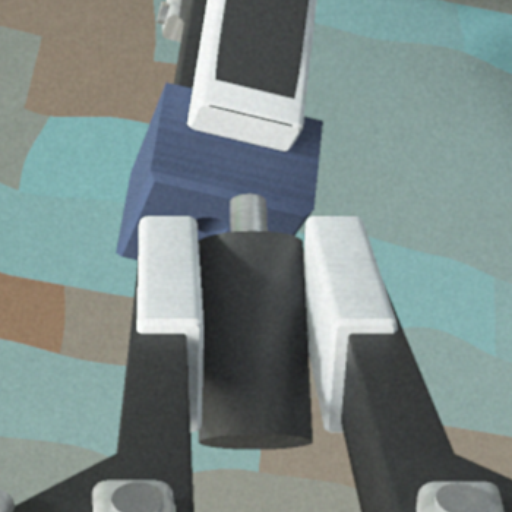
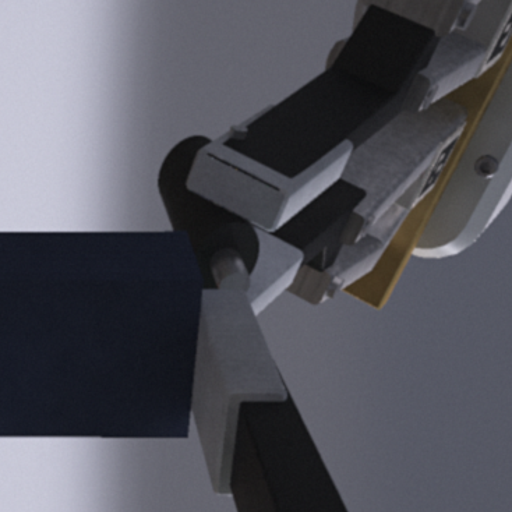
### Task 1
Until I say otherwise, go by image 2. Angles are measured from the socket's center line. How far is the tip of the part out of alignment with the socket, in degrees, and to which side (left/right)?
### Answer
2 degrees, right
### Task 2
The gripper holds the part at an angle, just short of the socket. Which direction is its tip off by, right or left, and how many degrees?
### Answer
Right, 2 degrees
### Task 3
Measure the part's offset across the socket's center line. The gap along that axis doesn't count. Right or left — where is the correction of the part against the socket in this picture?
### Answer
Left
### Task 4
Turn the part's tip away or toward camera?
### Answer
toward
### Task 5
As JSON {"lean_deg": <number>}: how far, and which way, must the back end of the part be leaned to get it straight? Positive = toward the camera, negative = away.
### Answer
{"lean_deg": -11}
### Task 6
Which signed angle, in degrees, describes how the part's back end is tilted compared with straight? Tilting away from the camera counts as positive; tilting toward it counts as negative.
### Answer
-11°
